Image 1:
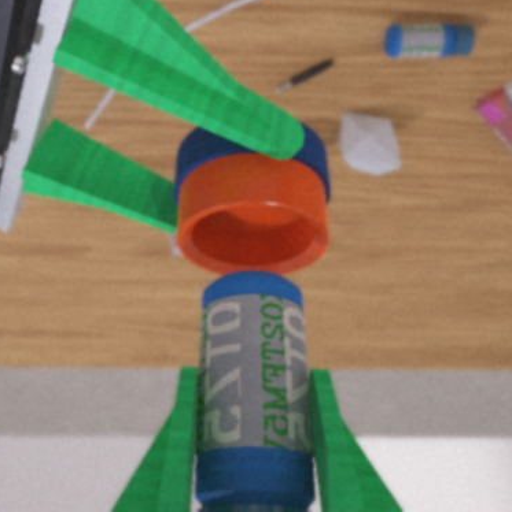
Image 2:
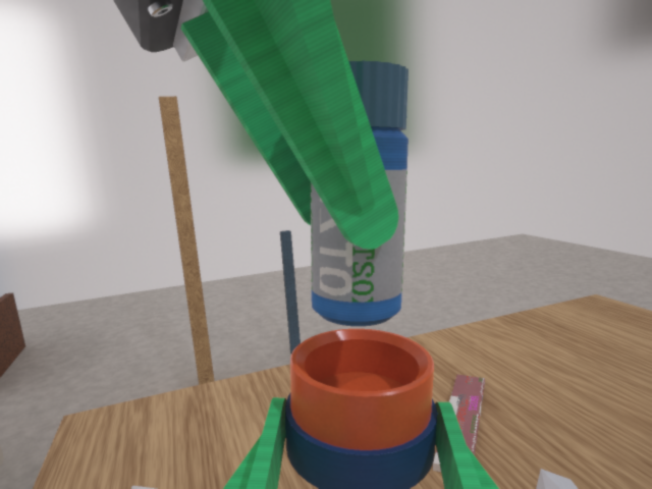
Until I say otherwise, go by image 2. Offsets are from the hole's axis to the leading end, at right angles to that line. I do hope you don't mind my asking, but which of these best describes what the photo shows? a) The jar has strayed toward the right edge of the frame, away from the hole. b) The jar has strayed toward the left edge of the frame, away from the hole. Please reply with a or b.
b
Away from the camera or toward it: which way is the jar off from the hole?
toward
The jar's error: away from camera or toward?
Toward the camera.
